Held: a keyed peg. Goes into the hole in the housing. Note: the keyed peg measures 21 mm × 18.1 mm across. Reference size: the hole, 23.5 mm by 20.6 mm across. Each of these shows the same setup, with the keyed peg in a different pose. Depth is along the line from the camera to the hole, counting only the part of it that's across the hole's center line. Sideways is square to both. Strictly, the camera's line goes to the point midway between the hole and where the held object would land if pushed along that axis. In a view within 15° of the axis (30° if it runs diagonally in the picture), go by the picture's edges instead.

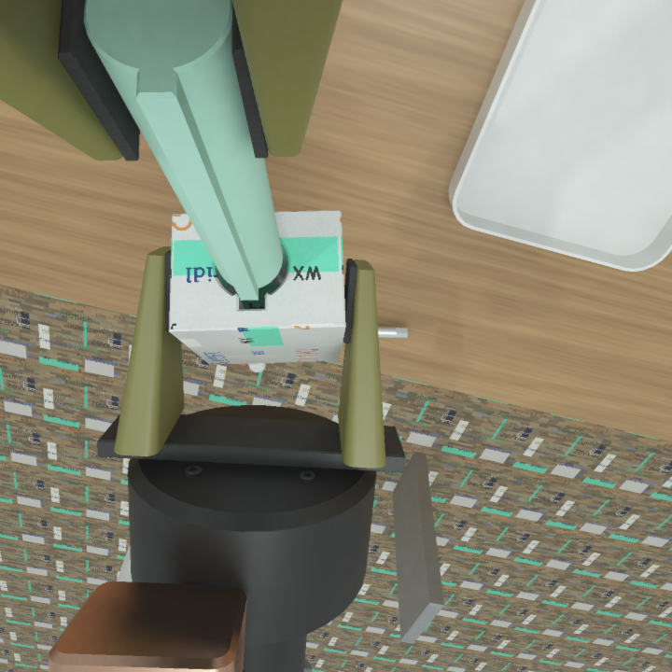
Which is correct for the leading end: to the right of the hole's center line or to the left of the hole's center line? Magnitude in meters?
0.000 m
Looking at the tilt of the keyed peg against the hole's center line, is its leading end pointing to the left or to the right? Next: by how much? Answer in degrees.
0°
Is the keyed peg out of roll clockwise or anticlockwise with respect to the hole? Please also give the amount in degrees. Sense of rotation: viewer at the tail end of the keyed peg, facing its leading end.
0°
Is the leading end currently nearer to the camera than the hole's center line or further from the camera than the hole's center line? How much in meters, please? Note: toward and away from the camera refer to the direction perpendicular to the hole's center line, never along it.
0.000 m
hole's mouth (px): (251, 262)
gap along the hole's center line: 0.004 m

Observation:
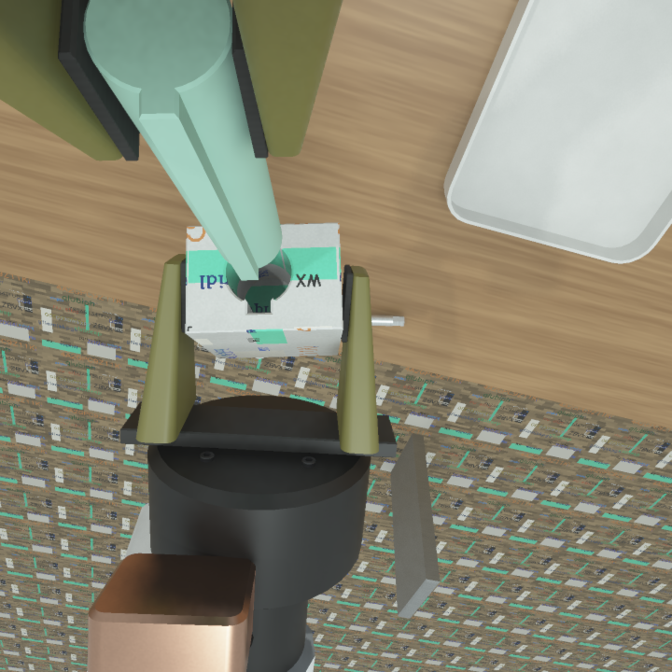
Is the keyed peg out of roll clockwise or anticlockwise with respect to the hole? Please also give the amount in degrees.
0°
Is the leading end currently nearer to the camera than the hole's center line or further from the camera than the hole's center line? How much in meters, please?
0.003 m further
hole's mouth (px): (258, 271)
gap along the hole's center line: 0.021 m

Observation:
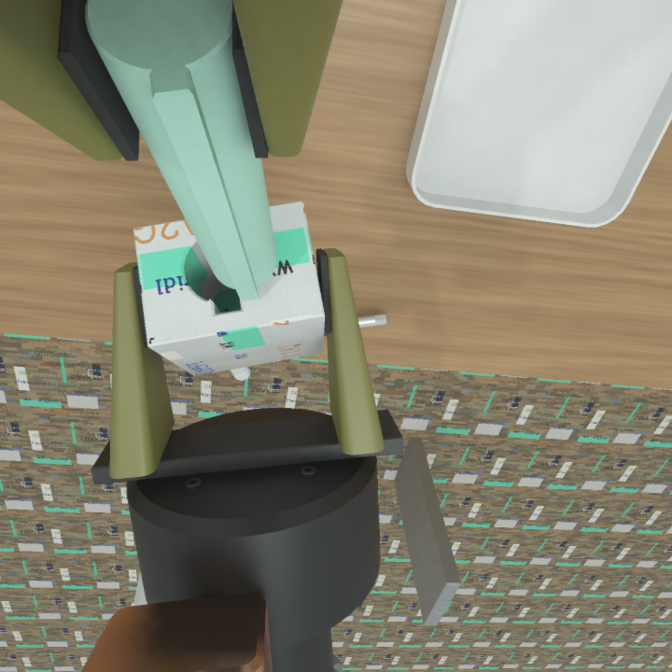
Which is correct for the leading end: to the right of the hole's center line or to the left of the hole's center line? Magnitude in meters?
0.006 m right
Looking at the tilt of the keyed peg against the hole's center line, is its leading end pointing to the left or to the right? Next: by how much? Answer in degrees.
1° left
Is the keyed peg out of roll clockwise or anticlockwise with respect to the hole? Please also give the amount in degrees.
1° clockwise
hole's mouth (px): (220, 265)
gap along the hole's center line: 0.002 m

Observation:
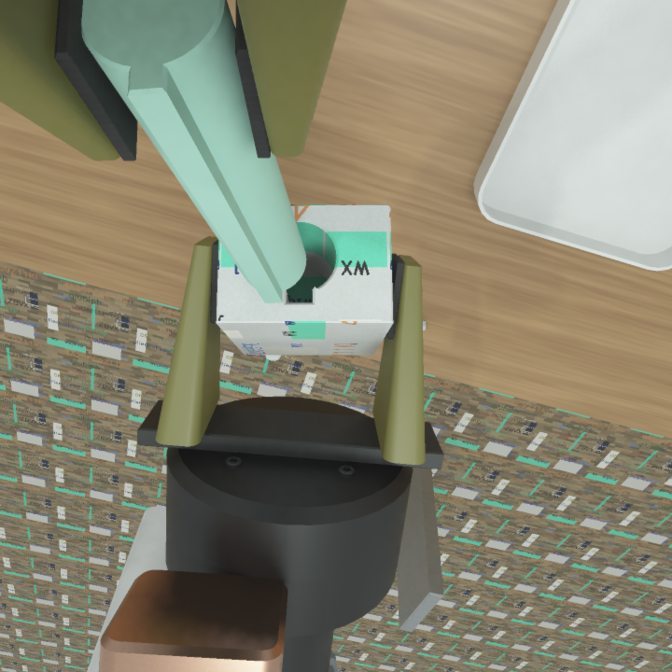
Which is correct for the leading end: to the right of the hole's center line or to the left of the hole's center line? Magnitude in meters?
0.007 m left
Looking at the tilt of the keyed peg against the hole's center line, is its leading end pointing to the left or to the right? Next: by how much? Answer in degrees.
5° right
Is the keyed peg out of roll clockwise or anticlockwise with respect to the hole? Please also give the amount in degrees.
2° anticlockwise
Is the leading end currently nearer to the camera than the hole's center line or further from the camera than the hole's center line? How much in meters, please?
0.001 m nearer
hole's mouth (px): (299, 256)
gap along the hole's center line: 0.002 m

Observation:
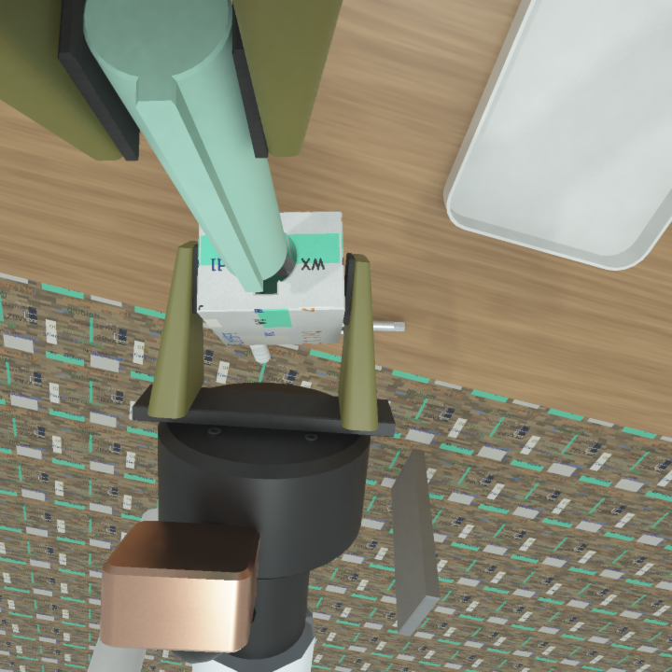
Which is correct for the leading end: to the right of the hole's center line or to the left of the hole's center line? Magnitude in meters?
0.003 m left
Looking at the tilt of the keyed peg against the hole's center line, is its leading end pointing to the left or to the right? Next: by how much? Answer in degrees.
1° right
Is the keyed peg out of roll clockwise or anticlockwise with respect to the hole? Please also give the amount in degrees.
1° anticlockwise
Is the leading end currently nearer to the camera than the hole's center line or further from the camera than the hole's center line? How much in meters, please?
0.010 m nearer
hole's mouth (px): (266, 255)
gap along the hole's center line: 0.030 m

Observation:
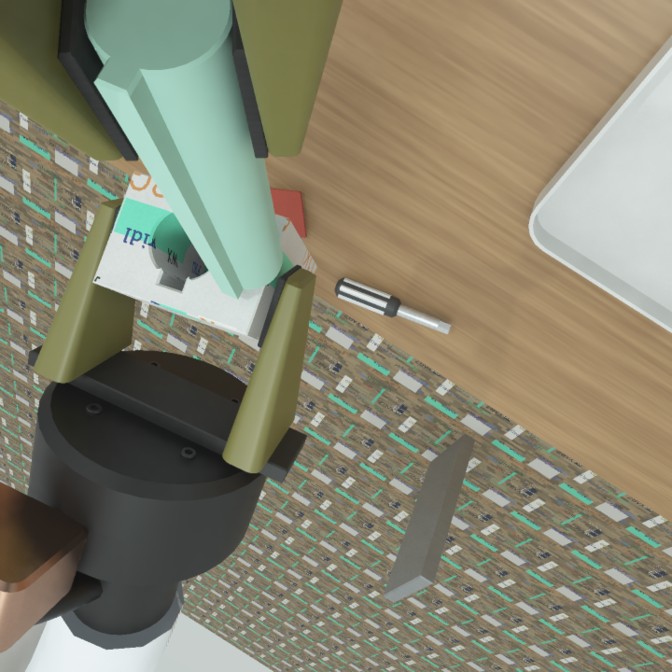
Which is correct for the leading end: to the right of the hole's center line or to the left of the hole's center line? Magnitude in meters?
0.019 m right
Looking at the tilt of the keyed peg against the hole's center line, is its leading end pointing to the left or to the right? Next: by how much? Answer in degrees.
7° left
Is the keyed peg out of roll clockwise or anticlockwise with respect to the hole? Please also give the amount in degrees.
5° clockwise
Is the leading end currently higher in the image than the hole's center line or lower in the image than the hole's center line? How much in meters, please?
0.005 m lower
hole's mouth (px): (185, 243)
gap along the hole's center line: 0.002 m

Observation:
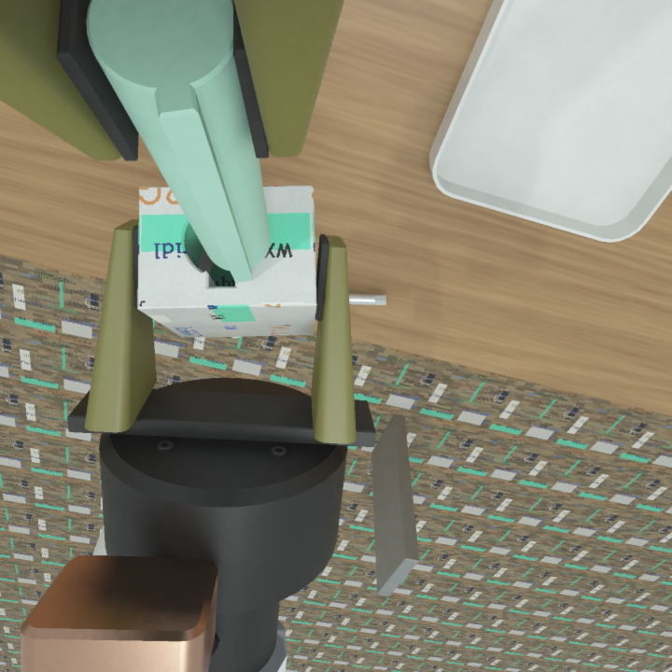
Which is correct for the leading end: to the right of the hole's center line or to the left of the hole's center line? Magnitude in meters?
0.004 m right
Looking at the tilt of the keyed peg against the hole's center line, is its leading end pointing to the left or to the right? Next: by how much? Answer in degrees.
0°
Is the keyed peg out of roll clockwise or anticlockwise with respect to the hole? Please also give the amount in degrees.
9° anticlockwise
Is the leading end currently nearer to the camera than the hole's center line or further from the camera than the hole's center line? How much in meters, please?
0.002 m nearer
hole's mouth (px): (221, 239)
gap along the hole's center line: 0.000 m

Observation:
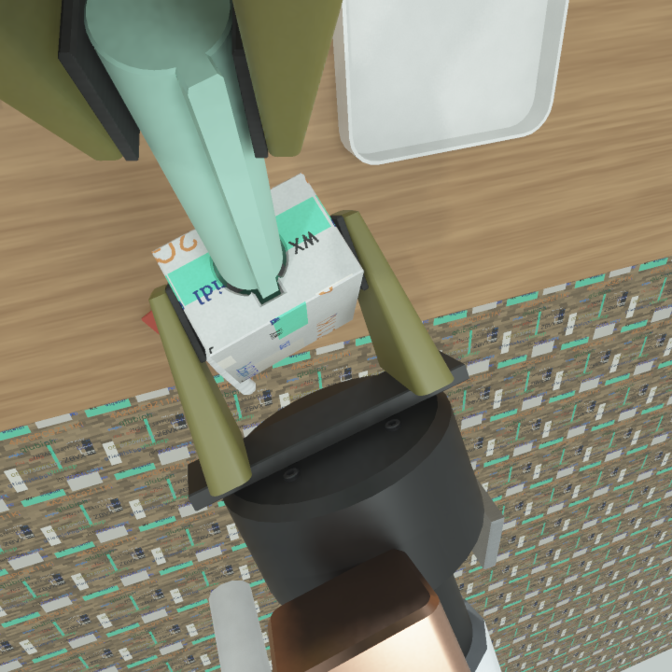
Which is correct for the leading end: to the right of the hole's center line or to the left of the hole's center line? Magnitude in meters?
0.000 m
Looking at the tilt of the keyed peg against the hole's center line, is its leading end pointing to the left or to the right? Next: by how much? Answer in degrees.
0°
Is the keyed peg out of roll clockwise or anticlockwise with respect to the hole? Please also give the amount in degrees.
0°
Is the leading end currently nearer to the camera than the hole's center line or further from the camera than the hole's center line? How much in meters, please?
0.001 m nearer
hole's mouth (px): (249, 258)
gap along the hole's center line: 0.002 m
